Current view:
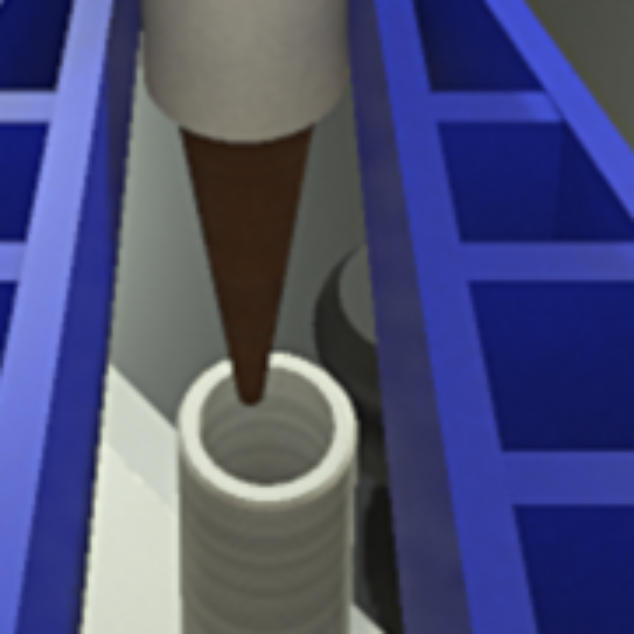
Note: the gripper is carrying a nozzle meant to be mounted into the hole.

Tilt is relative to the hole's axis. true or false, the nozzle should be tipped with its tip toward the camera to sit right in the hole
true
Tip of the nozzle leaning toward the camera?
No
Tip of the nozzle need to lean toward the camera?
Yes
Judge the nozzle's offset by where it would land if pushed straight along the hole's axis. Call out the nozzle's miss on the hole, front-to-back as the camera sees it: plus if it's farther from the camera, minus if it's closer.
-3.3 mm
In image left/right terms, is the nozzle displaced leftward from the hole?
Yes
